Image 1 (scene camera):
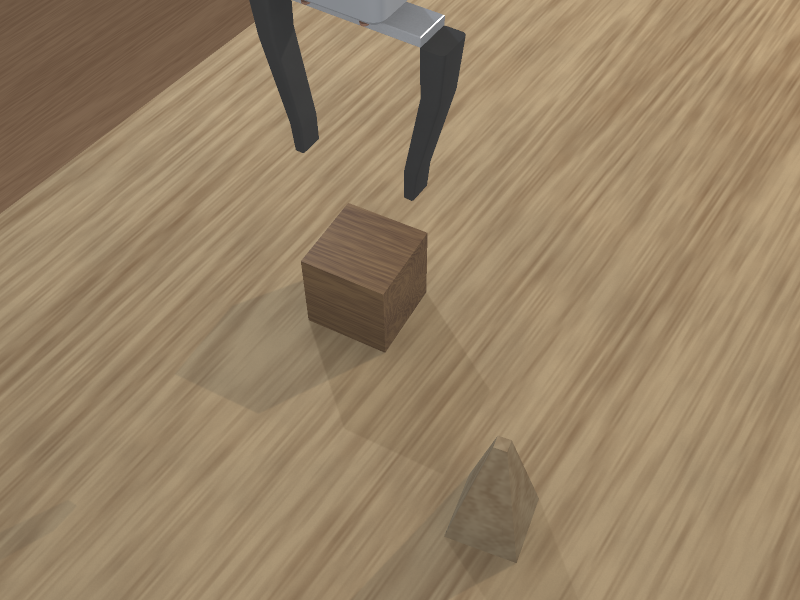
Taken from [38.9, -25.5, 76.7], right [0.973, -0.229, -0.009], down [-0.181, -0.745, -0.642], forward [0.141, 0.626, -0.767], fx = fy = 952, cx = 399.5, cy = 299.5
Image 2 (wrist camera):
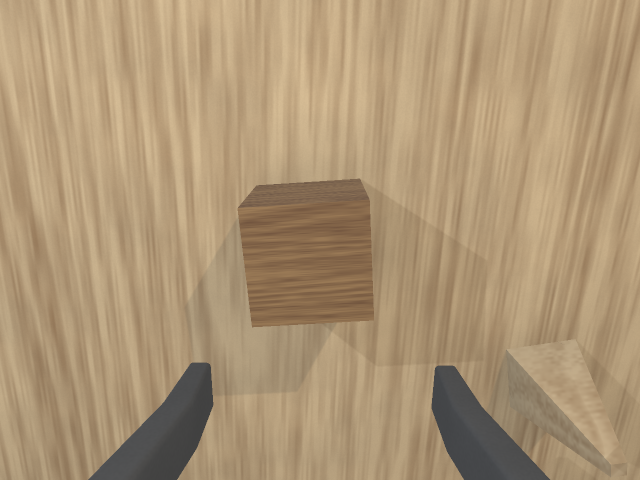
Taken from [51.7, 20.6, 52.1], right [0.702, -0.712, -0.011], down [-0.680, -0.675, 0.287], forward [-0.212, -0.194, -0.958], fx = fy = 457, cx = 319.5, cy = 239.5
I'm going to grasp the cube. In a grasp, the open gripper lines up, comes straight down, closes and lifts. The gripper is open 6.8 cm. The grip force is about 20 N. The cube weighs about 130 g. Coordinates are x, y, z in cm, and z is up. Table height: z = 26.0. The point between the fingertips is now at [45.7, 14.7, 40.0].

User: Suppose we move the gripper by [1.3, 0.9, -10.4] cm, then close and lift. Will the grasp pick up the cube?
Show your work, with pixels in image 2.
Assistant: Open fingertips: [263, 240] and [395, 241]
Their height above the table: 3.6 cm
Way in: a finger hits the cube at [253, 238].
Answer: No
